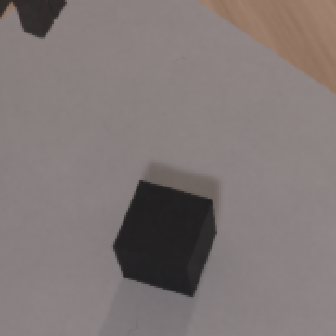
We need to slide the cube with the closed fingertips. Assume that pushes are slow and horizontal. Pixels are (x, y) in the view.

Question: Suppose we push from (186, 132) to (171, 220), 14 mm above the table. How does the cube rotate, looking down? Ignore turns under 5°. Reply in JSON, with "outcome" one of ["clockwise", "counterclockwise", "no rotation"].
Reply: {"outcome": "no rotation"}
